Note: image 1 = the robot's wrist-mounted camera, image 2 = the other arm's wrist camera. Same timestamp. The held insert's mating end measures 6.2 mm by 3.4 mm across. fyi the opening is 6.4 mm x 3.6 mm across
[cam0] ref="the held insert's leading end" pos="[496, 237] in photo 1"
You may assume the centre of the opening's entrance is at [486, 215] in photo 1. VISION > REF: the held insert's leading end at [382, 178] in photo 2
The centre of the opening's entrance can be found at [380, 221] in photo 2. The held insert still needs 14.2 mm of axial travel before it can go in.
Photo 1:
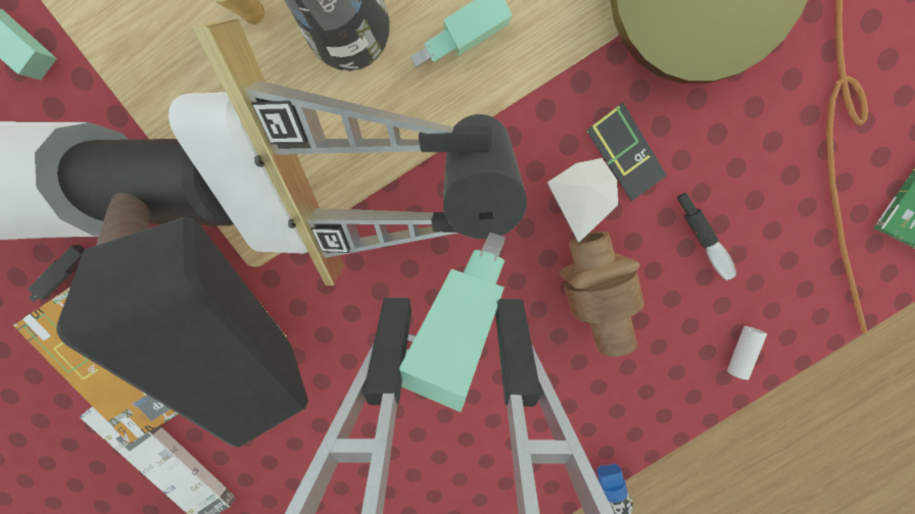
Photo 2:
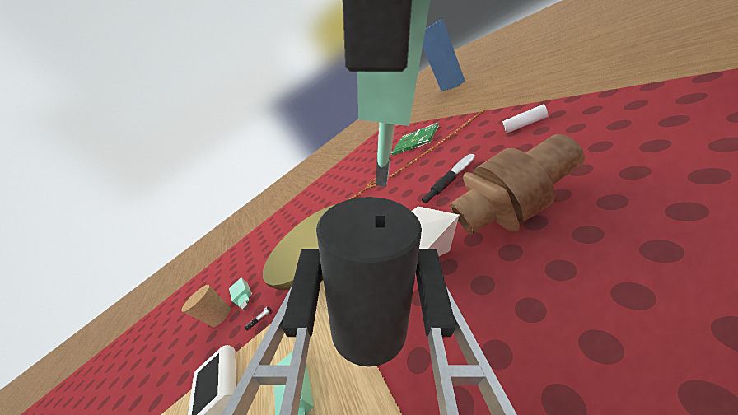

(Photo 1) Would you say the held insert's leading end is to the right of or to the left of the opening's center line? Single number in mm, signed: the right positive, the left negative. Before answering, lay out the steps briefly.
Tip at [496, 237], opening at [486, 215]
Gap along the axis ≈ 14.2 mm
Pushed straight in, it lands at [493, 216]
Its miss has a component of 7.3 px to the right
Scale that way ≈ 2.4 px/mm
Offset = 7.3 / 2.4 = 3.0 mm
Answer: 3.0

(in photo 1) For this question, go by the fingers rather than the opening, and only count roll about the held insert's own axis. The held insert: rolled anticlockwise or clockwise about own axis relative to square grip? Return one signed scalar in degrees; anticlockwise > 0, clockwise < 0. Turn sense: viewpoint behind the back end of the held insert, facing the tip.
-5

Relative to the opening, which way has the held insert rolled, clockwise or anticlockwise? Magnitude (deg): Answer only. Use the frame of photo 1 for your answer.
10 degrees clockwise

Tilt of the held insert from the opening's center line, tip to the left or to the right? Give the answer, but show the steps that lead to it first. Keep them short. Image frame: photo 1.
Tip at [496, 237]
50 mm back along its center line: [449, 347]
If it were straight, that would be at [513, 354]
The difference has a component of 63.0 px to the left
At about 3.59 px/mm, that's 63.0 / 3.59 = 17.5 mm
Its back end leans asin(17.5 / 50) = 20° that way, so its tip points to the right
Answer: right
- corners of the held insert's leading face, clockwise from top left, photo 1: [490, 232], [505, 237], [503, 243], [488, 238]
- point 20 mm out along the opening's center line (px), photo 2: [382, 166]
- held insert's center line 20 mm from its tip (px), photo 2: [387, 124]
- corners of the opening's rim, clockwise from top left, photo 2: [375, 215], [385, 215], [386, 227], [375, 227]
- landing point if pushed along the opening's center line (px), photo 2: [381, 216]

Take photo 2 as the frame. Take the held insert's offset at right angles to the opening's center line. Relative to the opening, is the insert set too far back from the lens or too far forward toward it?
Too far back from the lens, 3.1 mm.
